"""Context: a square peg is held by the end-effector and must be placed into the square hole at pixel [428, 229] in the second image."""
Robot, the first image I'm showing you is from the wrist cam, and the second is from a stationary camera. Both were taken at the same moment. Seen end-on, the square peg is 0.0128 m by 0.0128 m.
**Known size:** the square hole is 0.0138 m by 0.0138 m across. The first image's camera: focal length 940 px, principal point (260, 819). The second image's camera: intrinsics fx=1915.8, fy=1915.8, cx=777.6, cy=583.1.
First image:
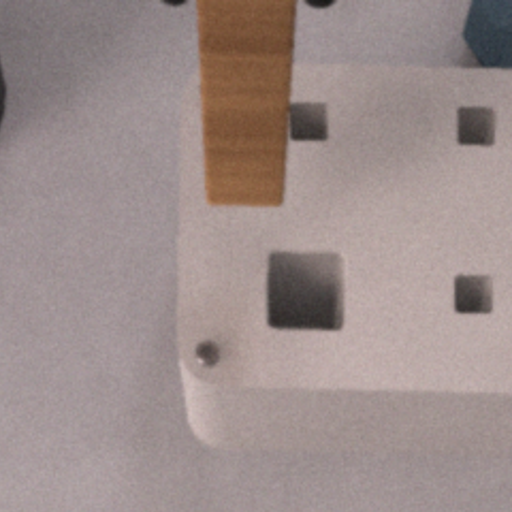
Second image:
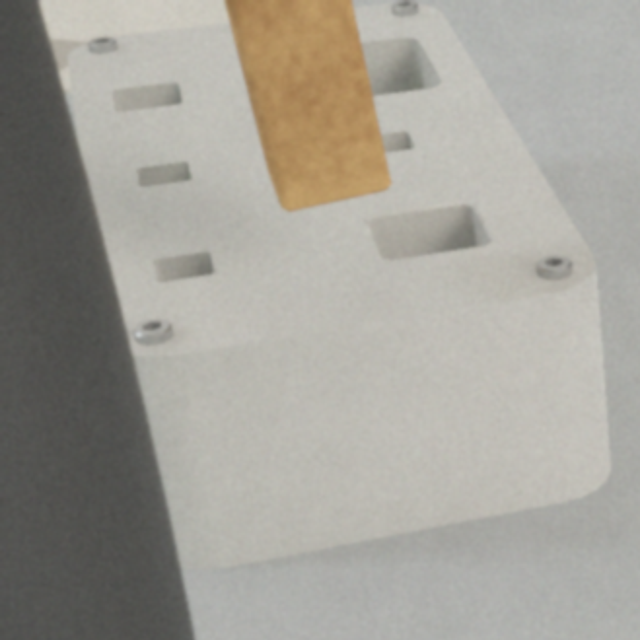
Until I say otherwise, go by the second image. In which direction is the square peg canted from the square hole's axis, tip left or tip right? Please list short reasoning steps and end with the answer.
Tip at (330, 182)
10 mm back along its center line: (310, 100)
If it were straight, that would be at (317, 99)
The difference has a component of 6.6 px left
At about 9.04 px/mm, that's 6.6 / 9.04 = 0.7 mm
Its upper end leans asin(0.7 / 10) = 4° that way, so its tip points right
Final answer: right

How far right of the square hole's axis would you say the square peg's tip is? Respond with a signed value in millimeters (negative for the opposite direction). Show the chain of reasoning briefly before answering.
Tip at (330, 182), square hole at (428, 229)
Gap along the axis ≈ 12.7 mm
Pushed straight in, it lands at (345, 282)
Its miss has a component of 88.9 px left
Scale that way ≈ 8.27 px/mm
Offset = 88.9 / 8.27 = 10.7 mm
Final answer: -10.7

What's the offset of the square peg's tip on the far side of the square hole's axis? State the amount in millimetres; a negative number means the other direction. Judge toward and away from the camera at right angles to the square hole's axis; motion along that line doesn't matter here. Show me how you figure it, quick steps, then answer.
The second image: tip at (330, 182), square hole at (428, 229)
The first image: tip at (244, 172), square hole at (306, 290)
Let g be the gap along the axis, d the offset away from the second image's camera, and s the offset to the right in the second image
s ≈ -10.8 mm
In the second image it looks 6.4 mm out along the axis: 0.91 g + 0.41 d + 0.01 s = 6.4
In the first image it looks -12.4 mm across the axis (right is positive): 1.0 d - 0.01 s = -12.4
Solving: g = 12.8 mm, d = -12.5 mm
Final answer: -12.5
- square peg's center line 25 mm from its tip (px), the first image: (246, 36)
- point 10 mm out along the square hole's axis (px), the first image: (310, 257)
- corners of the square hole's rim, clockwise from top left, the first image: (268, 250), (345, 252), (344, 329), (267, 327)
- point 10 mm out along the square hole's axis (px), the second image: (418, 154)
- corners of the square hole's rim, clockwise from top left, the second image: (364, 216), (470, 200), (493, 243), (383, 260)
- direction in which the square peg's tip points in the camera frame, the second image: [0.08, 0.80, 0.59]
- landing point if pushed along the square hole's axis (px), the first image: (244, 220)
